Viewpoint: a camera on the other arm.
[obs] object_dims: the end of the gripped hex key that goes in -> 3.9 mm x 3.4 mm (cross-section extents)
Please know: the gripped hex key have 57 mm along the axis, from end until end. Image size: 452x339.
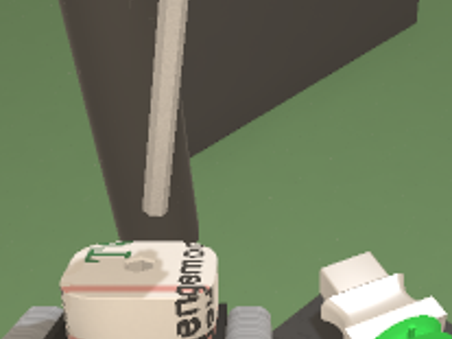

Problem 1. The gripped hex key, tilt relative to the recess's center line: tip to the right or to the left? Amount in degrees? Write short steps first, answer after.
Tip at (154, 211)
30 mm back along its center line: (172, 15)
If it were straight, that would be at (140, 8)
The difference has a component of 30.6 px to the right
At about 7.36 px/mm, that's 30.6 / 7.36 = 4.2 mm
Its tail end leans asin(4.2 / 30) = 8° that way, so its tip points to the left
So: 8° left
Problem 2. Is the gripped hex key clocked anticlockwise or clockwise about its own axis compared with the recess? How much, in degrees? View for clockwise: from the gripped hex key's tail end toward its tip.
Can't tell exactly from this view: somewhere between 27° clockwise and 15° anticlockwise. I'd look again from closer, or from another side.
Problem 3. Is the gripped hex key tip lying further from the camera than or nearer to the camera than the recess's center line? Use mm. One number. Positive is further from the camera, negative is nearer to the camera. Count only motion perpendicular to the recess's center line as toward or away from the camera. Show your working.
Tip at (154, 211), recess at (138, 264)
Gap along the axis ≈ 6.3 mm
Pushed straight in, it lands at (157, 248)
Its miss has a component of 14.7 px further from the camera
Scale that way ≈ 2.64 px/mm
Offset = 14.7 / 2.64 = 5.6 mm
So: 5.6
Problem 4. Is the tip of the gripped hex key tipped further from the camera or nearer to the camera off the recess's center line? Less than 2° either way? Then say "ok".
Further
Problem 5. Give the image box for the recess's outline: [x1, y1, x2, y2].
[124, 258, 153, 270]
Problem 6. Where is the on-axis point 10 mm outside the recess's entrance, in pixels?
(133, 203)
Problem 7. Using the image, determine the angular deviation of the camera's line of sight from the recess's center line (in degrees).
65
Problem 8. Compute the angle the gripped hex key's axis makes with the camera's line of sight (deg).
62
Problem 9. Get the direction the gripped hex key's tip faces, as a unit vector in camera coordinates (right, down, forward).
[-0.16, 0.81, 0.57]
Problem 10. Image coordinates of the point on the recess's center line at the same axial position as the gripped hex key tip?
(135, 226)
